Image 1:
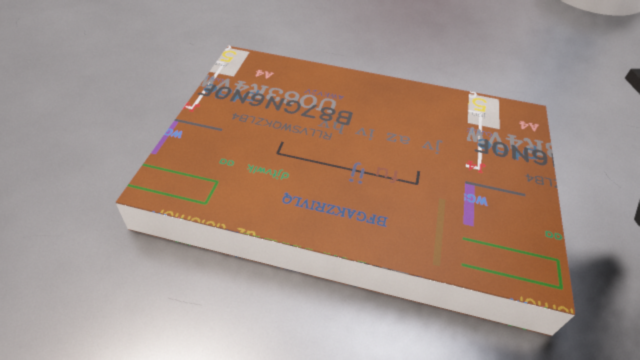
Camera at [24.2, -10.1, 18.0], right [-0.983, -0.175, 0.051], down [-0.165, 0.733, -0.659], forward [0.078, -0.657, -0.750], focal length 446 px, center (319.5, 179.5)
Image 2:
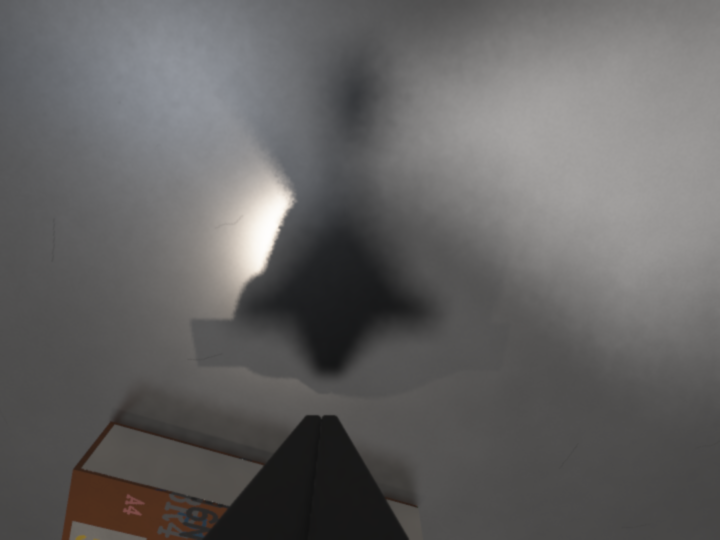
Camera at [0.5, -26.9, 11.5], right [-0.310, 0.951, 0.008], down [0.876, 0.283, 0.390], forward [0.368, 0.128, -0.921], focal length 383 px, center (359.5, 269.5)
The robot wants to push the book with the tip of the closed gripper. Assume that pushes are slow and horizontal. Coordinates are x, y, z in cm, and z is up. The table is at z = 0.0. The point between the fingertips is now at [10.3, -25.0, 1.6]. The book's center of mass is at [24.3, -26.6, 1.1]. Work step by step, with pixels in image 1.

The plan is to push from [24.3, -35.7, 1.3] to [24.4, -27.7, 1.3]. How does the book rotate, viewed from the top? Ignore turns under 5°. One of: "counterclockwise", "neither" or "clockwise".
Center of mass: [357, 161]
Path: [373, 62] to [357, 145]
Looking along the push, its line passes 0.2 cm right of the center of mass.
That leaves almost no lever to turn it.
Answer: neither
